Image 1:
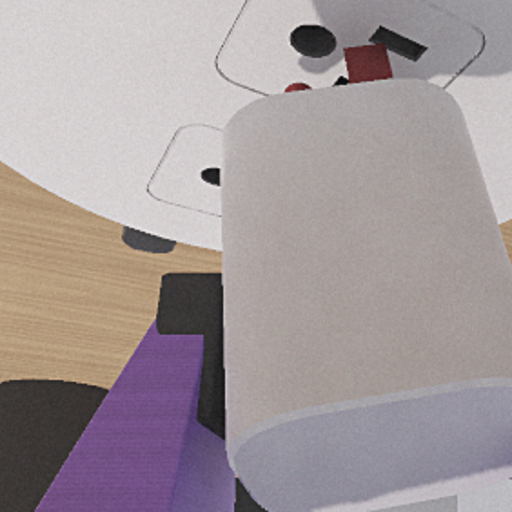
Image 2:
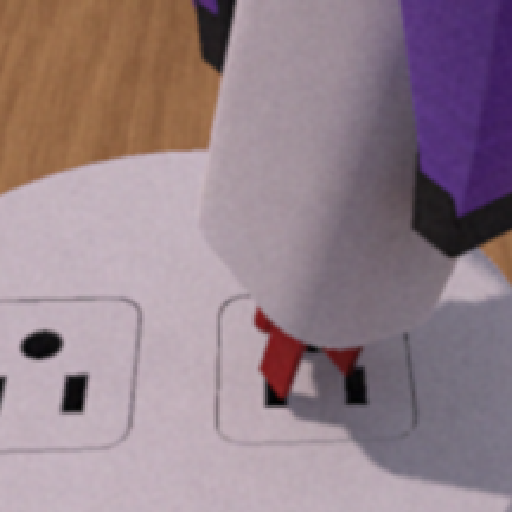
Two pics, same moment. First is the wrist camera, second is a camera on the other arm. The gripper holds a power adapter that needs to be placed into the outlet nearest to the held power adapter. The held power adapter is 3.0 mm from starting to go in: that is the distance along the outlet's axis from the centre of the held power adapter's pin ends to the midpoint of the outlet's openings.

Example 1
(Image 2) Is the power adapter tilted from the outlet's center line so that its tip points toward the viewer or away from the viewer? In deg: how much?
0 degrees
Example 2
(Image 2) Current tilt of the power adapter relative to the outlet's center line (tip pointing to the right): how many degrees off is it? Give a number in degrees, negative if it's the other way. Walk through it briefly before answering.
Tip at (287, 351)
50 mm back along its center line: (389, 46)
If it were straight, that would be at (265, 28)
The difference has a component of 122.9 px to the right
At about 8.62 px/mm, that's 122.9 / 8.62 = 14.3 mm
Its rear end leans asin(14.3 / 50) = 17° that way, so its tip points to the left
=> -17
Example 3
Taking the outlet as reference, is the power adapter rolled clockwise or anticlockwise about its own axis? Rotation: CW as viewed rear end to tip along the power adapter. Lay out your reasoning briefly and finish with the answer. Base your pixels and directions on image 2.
Across its tip, its midline runs from (259, 316) to (316, 387)
Matched to the outlet, that would run from (286, 315) to (288, 388)
So it's rolled about 34° anticlockwise
=> anticlockwise
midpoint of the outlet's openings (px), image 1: (348, 56)
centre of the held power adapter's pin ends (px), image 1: (336, 88)
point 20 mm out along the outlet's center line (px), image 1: (346, 168)
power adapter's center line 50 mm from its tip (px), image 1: (381, 354)
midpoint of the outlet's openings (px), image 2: (314, 363)
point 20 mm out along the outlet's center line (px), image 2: (311, 263)
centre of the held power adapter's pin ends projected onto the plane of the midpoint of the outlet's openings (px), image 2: (288, 365)
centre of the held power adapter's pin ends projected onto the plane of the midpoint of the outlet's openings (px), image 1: (336, 72)
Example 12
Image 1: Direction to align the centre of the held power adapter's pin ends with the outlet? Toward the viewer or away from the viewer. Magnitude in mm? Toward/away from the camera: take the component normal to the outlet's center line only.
toward, 3.9 mm
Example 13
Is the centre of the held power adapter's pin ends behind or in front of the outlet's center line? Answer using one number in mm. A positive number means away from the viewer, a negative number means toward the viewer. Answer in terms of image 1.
3.9
